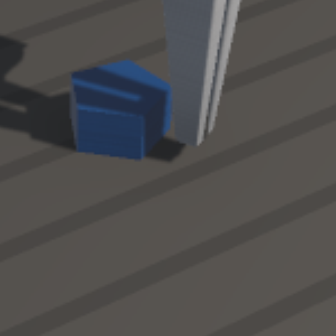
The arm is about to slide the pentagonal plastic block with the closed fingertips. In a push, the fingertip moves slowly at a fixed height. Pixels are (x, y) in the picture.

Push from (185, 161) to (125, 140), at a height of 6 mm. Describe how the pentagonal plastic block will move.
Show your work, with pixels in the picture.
In the picture, it goes mostly left.
The center of mass is at (117, 109). Projected to the push's height, it's at (117, 119).
The push's line passes below the center of mass.
Pushing left, below the center of mass, turns it clockwise.
Answer: It slides, and turns clockwise by about 10° (seen from above).
